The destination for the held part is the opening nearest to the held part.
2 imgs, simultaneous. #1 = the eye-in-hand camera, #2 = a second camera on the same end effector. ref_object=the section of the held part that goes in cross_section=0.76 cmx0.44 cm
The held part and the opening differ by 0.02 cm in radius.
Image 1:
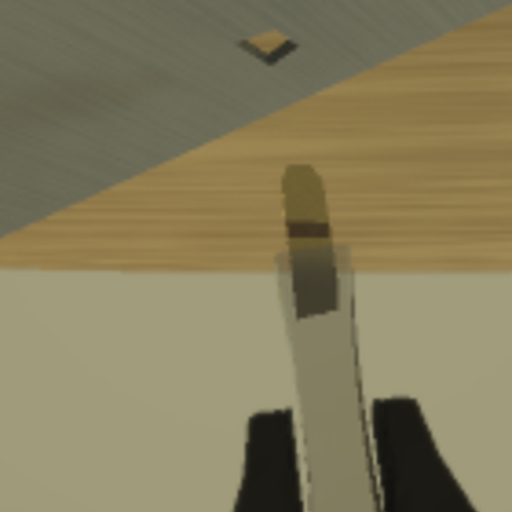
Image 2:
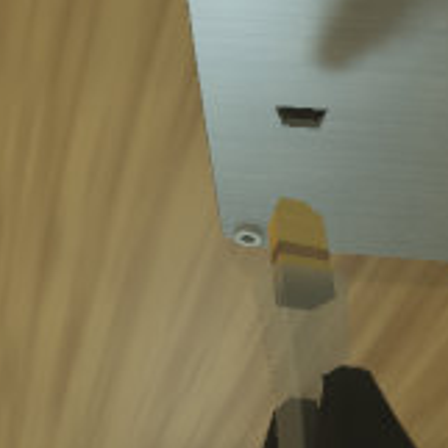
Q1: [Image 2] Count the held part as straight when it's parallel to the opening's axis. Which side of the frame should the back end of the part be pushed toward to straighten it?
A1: Left
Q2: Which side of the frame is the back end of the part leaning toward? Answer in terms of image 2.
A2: Right
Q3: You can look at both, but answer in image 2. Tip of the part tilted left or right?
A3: Left
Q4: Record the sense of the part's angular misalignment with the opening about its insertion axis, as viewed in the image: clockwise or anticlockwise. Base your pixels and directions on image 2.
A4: clockwise
